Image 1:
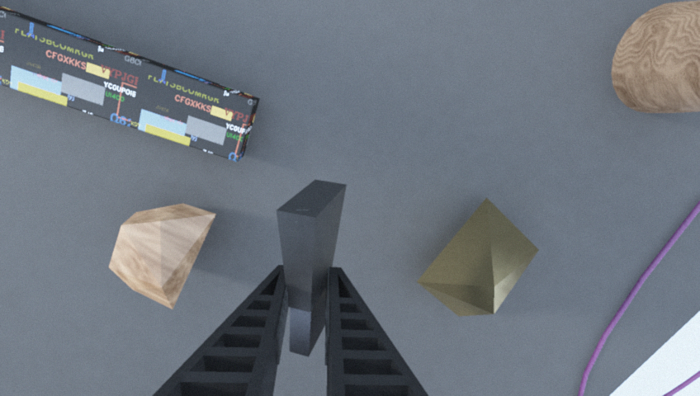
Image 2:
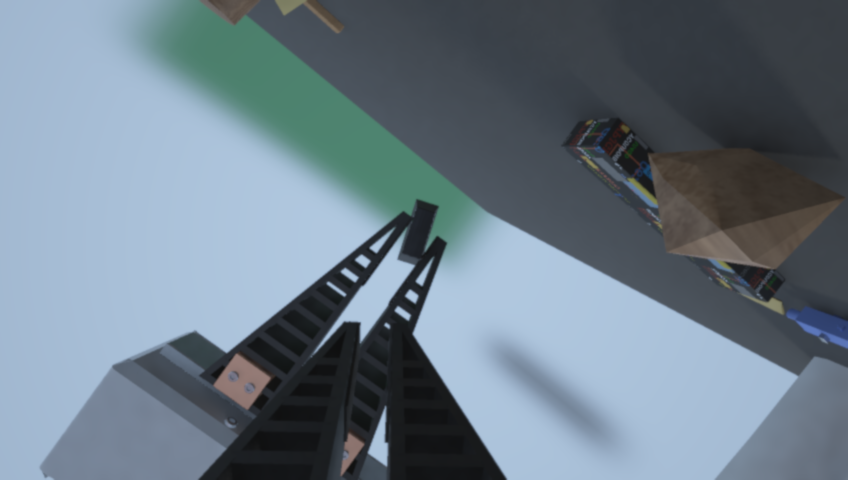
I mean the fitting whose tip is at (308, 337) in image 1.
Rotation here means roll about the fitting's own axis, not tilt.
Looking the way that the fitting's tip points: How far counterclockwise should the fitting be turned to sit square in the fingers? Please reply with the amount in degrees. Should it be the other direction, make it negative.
18
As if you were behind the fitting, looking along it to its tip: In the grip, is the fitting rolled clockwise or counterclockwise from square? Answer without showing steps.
clockwise
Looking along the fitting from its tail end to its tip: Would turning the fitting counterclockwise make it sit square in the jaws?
yes
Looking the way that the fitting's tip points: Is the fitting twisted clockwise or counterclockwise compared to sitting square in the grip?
clockwise
